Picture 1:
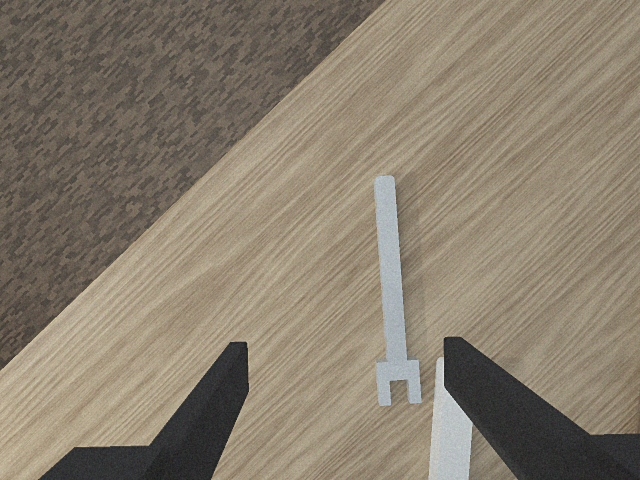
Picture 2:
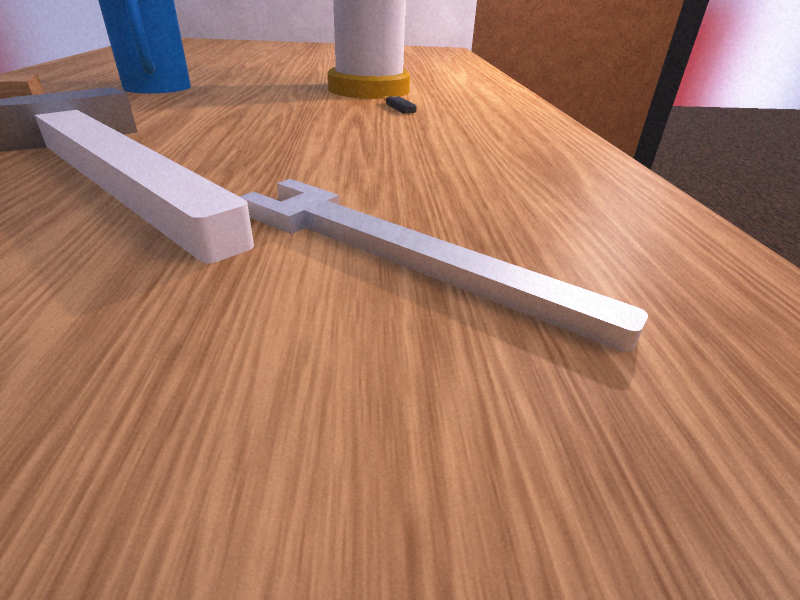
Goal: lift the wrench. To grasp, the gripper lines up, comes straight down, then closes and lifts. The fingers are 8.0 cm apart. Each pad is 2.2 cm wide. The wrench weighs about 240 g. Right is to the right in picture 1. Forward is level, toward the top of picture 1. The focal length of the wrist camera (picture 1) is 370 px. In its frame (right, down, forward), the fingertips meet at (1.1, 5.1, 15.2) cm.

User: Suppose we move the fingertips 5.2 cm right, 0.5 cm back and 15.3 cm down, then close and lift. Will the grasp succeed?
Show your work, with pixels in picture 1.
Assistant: Open fingertips: (346, 303) and (443, 301)
Their height above the table: 0.6 cm
Way in: clear.
The fingers overlap it by 0.4 cm from their tips.
Width at the pads: 1.6 cm
Once gripped, the pads press on it head-on.
Weight: about 240 g
Center of mass: (392, 300), 0.1 cm horizontally from the middle of where it's gripped
The pads can hold that.
Answer: Yes
